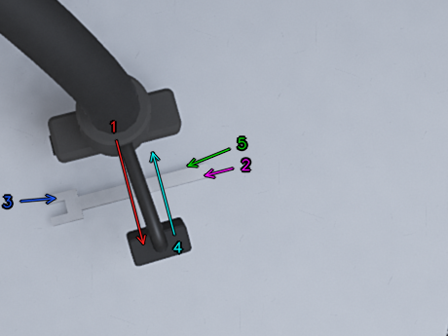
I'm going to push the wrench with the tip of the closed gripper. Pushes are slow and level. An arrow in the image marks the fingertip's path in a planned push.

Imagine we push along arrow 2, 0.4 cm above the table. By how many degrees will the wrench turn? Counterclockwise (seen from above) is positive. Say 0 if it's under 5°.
0

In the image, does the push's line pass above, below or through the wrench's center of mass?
Through it

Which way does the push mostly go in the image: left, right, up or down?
left
